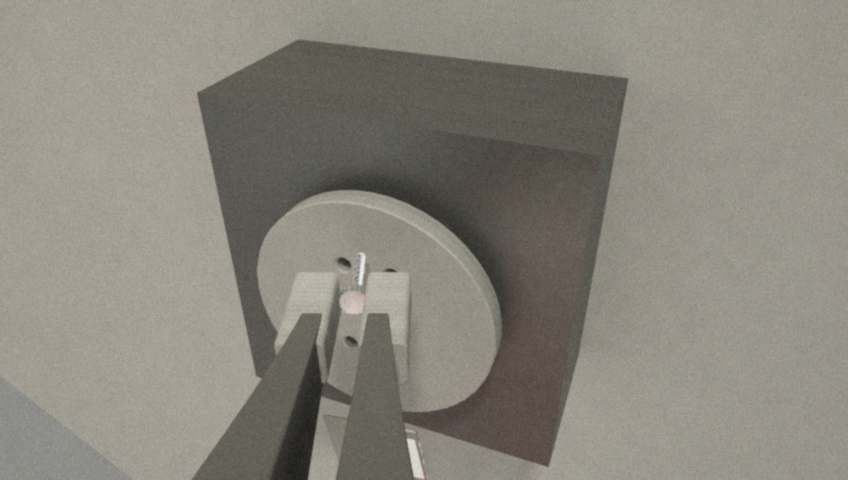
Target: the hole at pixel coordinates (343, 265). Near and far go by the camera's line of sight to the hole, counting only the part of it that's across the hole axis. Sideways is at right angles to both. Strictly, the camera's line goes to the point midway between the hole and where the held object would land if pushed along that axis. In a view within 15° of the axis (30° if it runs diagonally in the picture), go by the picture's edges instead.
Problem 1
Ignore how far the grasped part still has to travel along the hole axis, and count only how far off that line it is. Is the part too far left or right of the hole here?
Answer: right
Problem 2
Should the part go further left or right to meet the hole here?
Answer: left
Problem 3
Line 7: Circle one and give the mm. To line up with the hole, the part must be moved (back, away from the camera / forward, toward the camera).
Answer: Back, away from the camera, 9.7 mm
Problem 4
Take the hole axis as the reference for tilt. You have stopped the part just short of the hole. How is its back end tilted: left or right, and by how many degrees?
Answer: Right, 16°
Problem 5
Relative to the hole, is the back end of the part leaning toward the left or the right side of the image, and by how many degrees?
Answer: Toward the right side, 16 degrees
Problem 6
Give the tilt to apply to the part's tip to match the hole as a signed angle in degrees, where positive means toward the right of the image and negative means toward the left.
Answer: +16°
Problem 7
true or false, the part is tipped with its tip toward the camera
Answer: false
